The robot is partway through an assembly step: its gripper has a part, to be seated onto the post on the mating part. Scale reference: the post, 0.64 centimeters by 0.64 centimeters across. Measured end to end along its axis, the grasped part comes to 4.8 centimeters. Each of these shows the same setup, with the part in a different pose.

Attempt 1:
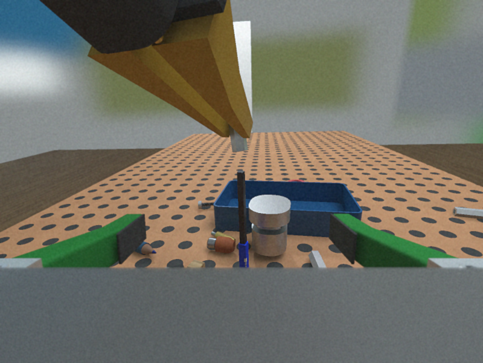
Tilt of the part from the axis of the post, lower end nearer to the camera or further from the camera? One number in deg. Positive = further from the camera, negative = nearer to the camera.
-8
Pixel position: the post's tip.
(240, 171)
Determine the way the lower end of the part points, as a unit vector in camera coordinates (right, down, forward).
[0.13, 0.97, 0.19]

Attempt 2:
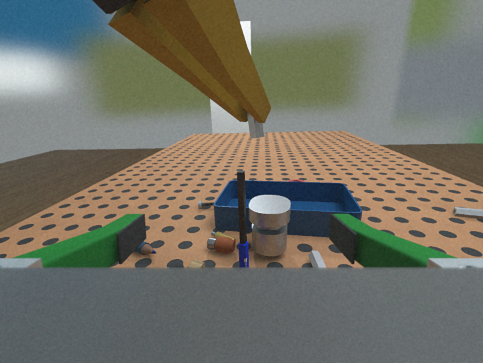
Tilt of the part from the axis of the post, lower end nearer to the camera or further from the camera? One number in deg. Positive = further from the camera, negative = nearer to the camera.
-2
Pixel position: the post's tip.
(240, 171)
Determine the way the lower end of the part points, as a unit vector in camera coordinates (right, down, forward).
[0.15, 0.95, 0.28]

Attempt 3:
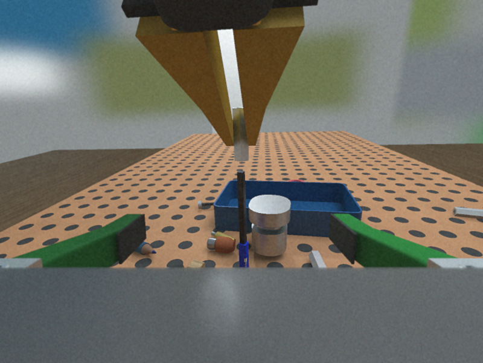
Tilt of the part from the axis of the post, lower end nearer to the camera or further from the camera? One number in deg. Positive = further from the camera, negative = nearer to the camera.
0
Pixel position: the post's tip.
(240, 171)
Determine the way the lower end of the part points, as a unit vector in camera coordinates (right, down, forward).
[0.03, 0.94, 0.33]

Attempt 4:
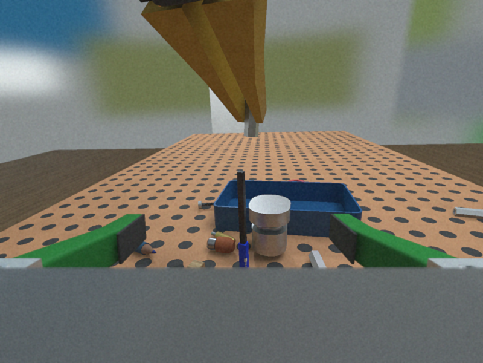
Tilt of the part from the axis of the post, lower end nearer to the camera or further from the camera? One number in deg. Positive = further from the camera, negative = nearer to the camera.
-2
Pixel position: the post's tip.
(240, 171)
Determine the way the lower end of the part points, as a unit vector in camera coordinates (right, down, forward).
[-0.03, 0.95, 0.30]

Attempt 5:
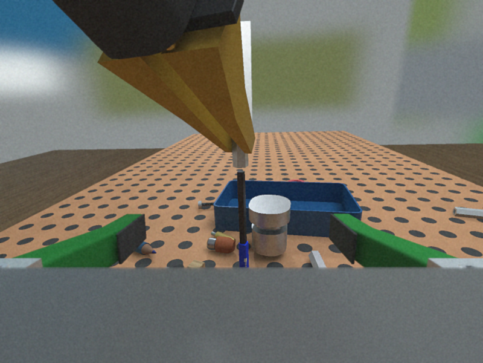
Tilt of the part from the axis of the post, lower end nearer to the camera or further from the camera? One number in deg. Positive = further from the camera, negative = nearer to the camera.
0
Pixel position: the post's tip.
(240, 171)
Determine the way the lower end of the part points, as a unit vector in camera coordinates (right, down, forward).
[0.03, 0.94, 0.33]

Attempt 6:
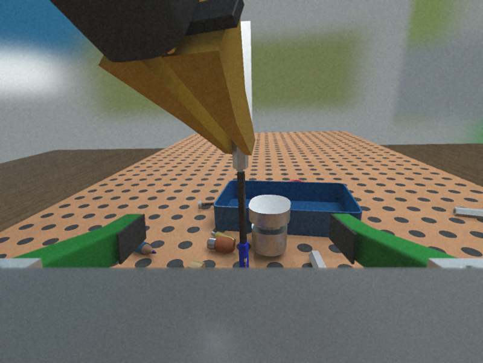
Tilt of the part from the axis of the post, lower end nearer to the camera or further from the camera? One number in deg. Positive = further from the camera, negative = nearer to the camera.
0
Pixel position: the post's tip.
(240, 171)
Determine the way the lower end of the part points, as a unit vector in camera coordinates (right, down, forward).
[0.03, 0.94, 0.33]

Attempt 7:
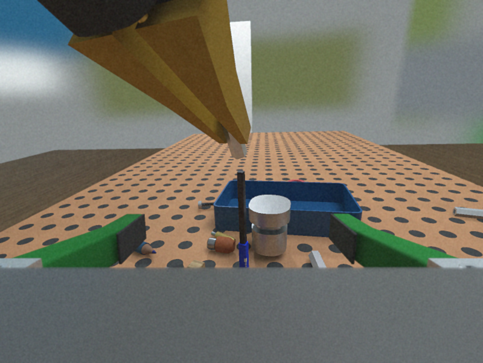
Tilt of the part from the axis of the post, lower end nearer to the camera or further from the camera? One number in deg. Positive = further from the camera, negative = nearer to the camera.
27
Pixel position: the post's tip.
(240, 171)
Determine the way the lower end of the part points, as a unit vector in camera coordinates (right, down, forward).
[0.22, 0.67, 0.71]

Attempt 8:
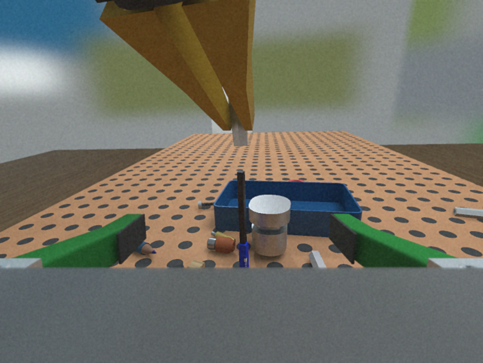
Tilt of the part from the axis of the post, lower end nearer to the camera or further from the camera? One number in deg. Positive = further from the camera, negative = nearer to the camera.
2
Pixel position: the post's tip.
(240, 171)
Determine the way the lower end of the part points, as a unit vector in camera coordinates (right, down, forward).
[0.11, 0.93, 0.36]
